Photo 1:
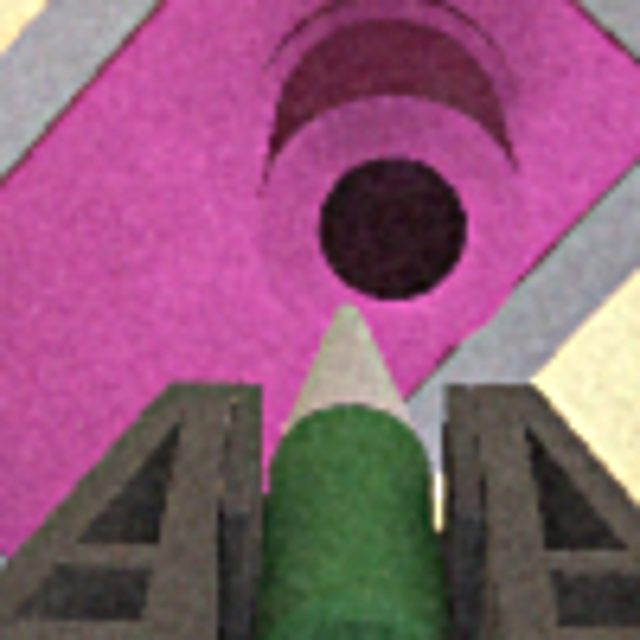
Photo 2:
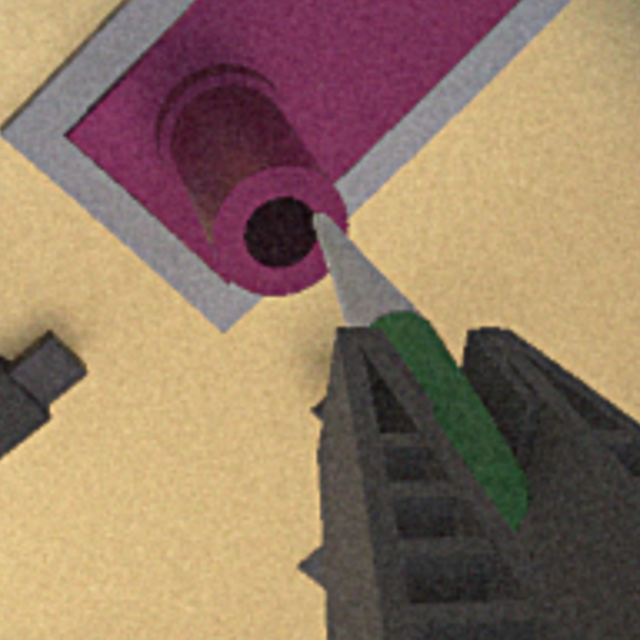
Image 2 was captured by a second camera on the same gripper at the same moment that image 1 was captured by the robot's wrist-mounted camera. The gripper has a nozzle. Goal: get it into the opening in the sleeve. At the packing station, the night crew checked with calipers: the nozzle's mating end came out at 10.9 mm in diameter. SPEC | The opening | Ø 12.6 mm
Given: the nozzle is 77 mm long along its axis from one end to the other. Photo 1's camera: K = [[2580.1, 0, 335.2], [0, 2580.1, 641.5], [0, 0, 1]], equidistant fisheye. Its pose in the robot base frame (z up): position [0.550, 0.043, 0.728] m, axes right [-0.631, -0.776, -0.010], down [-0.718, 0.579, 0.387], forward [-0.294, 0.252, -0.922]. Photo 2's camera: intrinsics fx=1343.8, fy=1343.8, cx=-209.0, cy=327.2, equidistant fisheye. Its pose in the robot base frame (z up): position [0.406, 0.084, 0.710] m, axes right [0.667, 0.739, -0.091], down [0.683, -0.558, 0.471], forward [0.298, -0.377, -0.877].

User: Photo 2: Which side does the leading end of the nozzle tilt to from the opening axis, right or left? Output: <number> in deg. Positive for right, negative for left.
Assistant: 1
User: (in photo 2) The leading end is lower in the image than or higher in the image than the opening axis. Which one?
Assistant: higher
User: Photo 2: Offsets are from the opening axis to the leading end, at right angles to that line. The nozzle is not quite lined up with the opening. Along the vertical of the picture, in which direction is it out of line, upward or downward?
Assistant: Upward
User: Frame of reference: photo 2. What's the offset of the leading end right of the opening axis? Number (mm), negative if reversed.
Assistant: 3.4
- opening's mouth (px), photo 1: (392, 229)
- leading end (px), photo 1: (347, 317)
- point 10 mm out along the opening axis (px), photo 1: (394, 258)
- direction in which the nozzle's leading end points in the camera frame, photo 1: [0.00, -0.39, 0.92]
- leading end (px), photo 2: (319, 219)
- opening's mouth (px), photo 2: (281, 232)
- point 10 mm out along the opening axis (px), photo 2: (296, 259)
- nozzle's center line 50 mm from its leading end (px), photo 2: (417, 384)
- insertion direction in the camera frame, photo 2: [0.09, -0.47, 0.88]
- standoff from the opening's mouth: 7.4 mm
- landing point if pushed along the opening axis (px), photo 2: (307, 200)
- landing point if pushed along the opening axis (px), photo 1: (348, 294)
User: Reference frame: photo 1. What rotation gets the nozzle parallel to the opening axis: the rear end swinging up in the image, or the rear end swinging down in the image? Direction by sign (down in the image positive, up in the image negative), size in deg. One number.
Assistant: 0
